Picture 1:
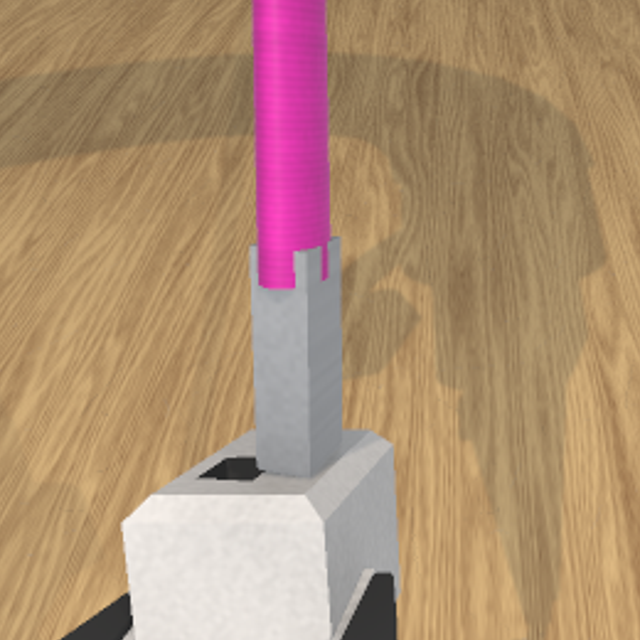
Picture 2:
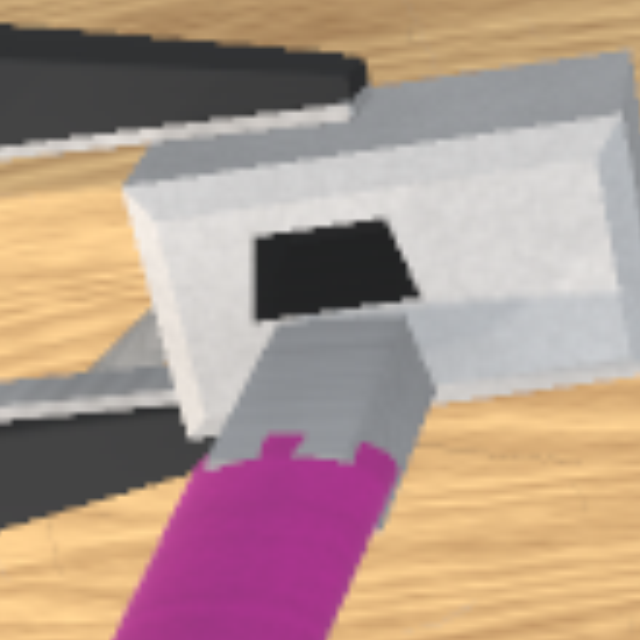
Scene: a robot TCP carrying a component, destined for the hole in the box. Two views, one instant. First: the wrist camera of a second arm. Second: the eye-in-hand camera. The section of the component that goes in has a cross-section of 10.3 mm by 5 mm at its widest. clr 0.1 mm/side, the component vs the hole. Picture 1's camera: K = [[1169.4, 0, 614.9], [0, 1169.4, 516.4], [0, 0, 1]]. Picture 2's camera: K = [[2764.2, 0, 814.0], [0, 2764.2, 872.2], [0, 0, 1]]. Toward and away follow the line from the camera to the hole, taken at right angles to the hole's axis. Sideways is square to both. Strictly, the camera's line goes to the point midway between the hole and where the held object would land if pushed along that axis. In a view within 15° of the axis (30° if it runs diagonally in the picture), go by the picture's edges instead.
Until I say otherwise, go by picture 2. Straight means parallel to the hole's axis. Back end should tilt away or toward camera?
toward
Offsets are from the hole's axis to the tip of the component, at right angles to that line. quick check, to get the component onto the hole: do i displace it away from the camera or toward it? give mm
toward the camera, 4 mm
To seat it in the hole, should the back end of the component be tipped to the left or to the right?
right
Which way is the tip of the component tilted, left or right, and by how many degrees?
Right, 2.2 degrees
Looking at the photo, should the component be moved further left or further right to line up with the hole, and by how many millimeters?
Further left, 3 mm
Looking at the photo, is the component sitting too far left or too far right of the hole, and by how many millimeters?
Too far right, 3 mm
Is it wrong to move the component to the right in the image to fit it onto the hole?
Yes
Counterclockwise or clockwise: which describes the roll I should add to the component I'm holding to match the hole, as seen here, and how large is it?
Counterclockwise, 2.8°.
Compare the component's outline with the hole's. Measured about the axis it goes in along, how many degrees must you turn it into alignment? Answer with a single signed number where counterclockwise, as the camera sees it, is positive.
+2.8 degrees
